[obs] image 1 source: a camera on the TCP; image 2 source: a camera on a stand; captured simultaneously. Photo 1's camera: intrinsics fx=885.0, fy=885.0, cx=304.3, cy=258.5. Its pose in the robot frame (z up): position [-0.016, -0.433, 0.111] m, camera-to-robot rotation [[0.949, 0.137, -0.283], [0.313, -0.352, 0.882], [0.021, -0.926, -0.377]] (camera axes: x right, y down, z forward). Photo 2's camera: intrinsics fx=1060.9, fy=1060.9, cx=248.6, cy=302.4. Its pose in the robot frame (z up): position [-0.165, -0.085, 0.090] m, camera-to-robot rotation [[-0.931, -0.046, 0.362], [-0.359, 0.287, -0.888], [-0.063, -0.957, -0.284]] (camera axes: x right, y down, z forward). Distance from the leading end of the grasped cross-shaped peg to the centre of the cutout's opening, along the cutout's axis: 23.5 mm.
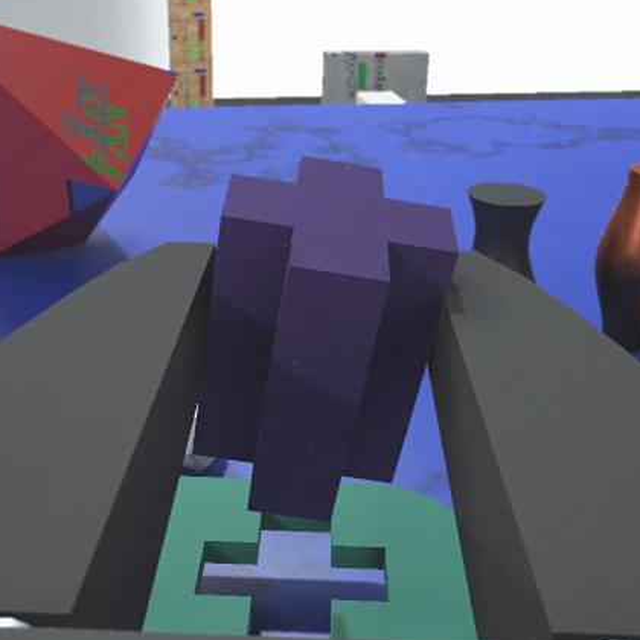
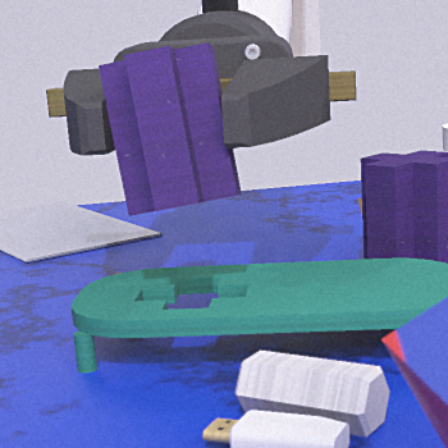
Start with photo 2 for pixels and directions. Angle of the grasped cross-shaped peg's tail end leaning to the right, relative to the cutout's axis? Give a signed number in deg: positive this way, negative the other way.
-6.4
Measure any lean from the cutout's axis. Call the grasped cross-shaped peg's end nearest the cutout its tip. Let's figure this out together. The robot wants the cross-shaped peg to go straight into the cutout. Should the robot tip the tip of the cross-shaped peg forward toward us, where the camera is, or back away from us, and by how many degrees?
Back away from us, 10.6 degrees.
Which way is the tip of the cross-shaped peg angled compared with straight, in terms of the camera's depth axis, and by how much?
Toward the camera, 10.6°
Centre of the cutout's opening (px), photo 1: [293, 570]
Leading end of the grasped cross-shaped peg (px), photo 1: [294, 441]
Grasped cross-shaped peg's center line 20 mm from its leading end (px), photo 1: [316, 331]
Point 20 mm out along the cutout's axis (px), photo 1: [295, 461]
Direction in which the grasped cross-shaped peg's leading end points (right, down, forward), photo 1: [-0.15, 0.84, 0.52]
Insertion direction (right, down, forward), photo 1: [-0.02, 0.93, 0.38]
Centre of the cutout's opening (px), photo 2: [192, 292]
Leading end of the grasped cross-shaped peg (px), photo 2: [186, 205]
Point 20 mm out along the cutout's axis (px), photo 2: [186, 218]
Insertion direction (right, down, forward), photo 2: [0.06, 0.96, 0.28]
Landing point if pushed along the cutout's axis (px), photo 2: [193, 292]
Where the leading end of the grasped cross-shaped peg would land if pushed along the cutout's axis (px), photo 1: [291, 570]
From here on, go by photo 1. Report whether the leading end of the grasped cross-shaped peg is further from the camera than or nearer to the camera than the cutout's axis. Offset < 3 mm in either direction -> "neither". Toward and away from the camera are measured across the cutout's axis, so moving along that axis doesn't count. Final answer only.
neither
